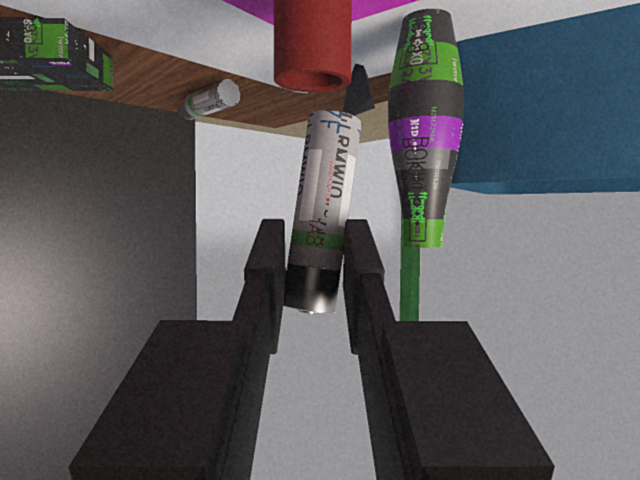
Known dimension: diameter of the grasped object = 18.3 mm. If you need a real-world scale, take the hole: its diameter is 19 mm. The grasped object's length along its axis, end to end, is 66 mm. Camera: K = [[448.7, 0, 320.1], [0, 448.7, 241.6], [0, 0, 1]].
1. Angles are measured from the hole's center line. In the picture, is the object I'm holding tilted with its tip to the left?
No
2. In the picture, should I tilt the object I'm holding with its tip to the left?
Yes
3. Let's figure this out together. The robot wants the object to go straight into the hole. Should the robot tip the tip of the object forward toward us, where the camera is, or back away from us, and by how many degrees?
Forward toward us, 6 degrees.
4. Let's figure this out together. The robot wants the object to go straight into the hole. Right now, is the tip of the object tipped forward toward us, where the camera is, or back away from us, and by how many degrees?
Back away from us, 6 degrees.
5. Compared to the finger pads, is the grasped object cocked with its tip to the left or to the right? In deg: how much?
8° right
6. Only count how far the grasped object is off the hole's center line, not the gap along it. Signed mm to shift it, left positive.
7.8 mm
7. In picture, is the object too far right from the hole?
Yes
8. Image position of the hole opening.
(312, 81)
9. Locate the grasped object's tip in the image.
(335, 119)
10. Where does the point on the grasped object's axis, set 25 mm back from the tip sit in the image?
(324, 191)
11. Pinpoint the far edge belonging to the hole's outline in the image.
(313, 89)
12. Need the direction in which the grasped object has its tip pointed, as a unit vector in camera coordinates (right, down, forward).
[0.14, -0.99, 0.05]
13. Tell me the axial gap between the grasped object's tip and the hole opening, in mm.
12.4
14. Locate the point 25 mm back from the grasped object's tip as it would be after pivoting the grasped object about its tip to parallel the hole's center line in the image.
(334, 192)
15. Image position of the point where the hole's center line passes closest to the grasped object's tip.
(312, 118)
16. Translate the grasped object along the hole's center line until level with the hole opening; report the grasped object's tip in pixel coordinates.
(335, 82)
